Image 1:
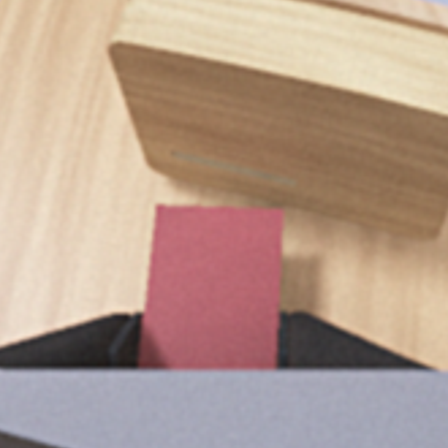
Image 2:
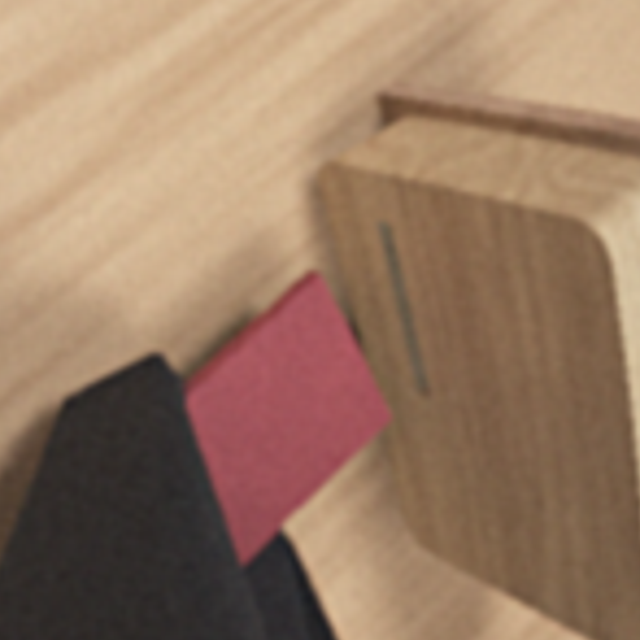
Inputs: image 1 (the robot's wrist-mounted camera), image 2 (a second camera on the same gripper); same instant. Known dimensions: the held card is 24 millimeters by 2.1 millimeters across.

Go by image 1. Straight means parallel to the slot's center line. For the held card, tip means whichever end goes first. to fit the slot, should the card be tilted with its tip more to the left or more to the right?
right
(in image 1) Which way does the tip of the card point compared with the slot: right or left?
Left
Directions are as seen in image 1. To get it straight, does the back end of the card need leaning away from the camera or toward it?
Away from the camera
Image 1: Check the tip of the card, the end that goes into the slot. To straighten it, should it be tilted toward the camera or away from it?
Toward the camera
